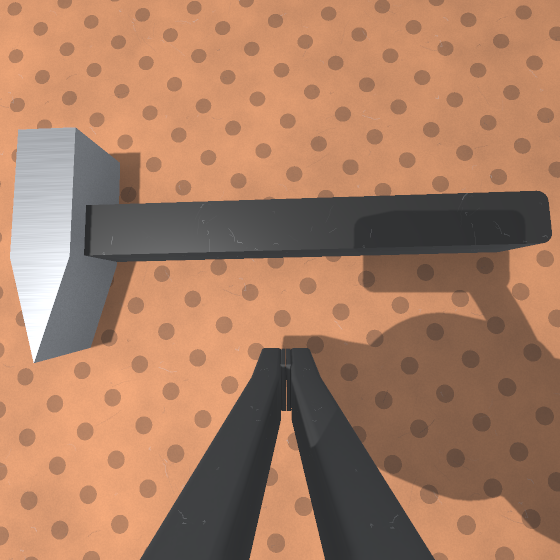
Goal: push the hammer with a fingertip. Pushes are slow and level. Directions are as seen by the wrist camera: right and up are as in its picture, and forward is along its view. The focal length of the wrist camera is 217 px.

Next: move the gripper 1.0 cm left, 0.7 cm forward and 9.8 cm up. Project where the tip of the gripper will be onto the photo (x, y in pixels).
(266, 174)

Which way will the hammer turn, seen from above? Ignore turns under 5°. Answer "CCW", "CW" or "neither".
CCW

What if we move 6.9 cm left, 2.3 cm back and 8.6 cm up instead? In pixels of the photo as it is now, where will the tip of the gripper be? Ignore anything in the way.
(109, 169)

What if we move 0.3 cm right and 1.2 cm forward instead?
(290, 360)
